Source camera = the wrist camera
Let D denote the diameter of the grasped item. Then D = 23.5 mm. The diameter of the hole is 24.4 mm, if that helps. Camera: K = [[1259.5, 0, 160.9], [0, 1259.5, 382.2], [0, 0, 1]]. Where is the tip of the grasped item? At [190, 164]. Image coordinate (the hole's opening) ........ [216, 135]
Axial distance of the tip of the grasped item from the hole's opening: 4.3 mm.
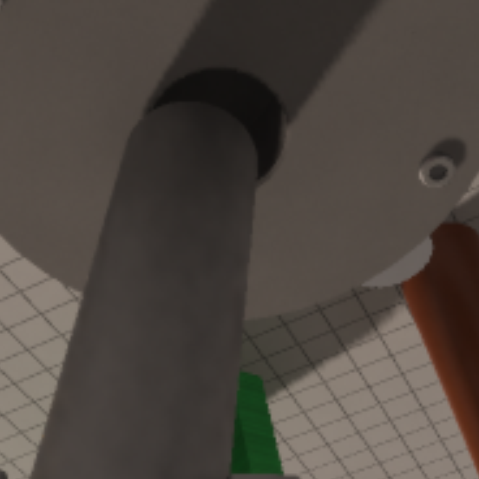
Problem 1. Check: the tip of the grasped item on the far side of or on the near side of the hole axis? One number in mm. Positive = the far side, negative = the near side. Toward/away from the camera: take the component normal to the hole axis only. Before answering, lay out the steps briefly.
Leading end at [190, 164], hole at [216, 135]
Gap along the axis ≈ 4.3 mm
Pushed straight in, it lands at [189, 152]
Its miss has a component of 14.0 px to the far side
Scale that way ≈ 5.1 px/mm
Offset = 14.0 / 5.1 = 2.7 mm
Final answer: 2.7
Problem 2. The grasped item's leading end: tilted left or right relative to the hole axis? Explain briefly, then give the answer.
Leading end at [190, 164]
50 mm back along its center line: [160, 323]
If it were straight, that would be at [201, 336]
The difference has a component of 39.1 px left
At about 7.02 px/mm, that's 39.1 / 7.02 = 5.6 mm
Its rear end leans asin(5.6 / 50) = 6° that way, so its leading end points right
Final answer: Right
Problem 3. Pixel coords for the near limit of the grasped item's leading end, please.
[185, 101]
